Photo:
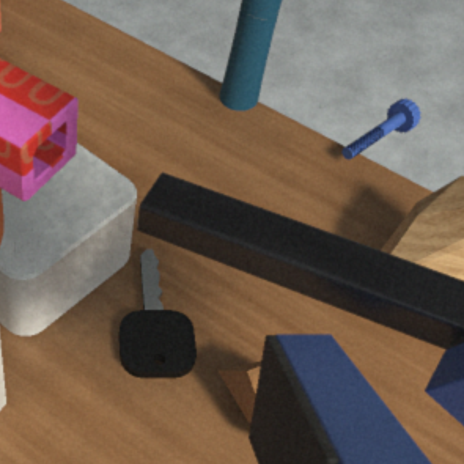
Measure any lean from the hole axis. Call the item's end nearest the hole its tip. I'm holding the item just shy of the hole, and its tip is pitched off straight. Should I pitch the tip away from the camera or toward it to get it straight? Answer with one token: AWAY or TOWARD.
AWAY
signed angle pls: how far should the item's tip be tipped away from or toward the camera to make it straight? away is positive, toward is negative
+4°
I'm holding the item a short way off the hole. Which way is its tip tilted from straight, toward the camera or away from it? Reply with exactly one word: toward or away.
toward
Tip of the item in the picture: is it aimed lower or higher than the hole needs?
lower
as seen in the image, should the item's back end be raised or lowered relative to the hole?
it should be lowered.
